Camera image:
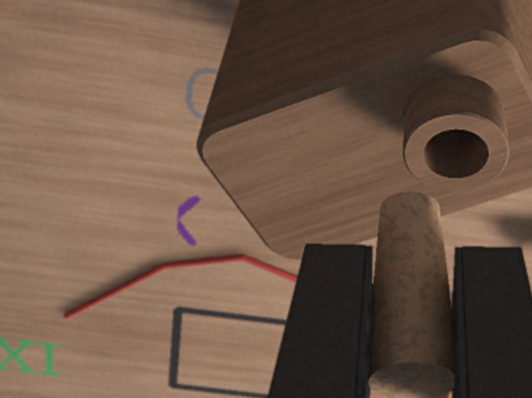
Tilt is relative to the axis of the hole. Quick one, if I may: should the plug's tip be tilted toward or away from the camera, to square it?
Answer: Away

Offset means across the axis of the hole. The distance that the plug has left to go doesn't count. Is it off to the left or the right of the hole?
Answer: left

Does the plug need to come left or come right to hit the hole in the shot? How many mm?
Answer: Right, 8 mm

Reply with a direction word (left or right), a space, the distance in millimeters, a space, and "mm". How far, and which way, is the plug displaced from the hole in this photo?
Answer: left 8 mm

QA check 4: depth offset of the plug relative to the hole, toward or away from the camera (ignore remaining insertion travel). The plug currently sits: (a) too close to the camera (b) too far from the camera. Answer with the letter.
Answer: a

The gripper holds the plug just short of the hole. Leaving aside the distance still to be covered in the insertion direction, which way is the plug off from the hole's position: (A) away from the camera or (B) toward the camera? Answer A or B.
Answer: B
